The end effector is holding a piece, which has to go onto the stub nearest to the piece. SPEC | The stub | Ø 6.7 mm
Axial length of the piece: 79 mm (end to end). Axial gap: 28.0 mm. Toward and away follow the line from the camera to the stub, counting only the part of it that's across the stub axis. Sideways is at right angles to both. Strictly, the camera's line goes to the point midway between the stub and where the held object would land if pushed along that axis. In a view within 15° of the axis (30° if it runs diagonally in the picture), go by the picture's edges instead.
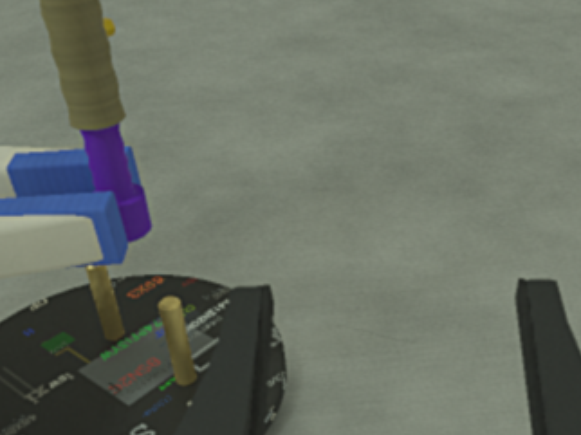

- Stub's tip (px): (168, 301)
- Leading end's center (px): (124, 230)
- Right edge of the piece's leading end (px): (152, 225)
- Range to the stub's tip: 27.1 cm
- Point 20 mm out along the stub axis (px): (156, 248)
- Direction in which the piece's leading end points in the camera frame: [0.03, 0.85, 0.52]
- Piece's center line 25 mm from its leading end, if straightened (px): (105, 154)
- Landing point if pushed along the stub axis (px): (143, 306)

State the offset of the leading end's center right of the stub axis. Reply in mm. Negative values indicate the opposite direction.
-7.6

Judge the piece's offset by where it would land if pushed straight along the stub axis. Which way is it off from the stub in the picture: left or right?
Left

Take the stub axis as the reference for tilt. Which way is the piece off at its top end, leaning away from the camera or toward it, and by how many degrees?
Away from the camera, 2°

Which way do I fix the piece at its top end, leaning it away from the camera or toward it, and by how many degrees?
Toward the camera, 2°
